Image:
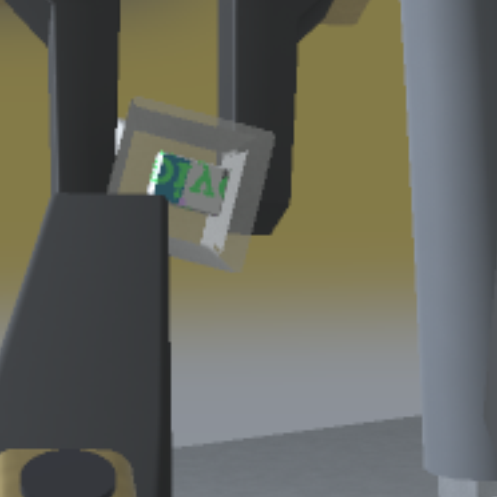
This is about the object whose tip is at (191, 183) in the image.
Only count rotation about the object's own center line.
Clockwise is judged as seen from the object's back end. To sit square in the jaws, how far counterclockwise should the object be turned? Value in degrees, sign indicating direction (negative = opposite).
-12
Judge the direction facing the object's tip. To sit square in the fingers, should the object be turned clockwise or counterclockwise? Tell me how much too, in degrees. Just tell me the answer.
counterclockwise, 12 degrees
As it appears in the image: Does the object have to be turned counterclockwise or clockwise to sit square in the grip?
counterclockwise
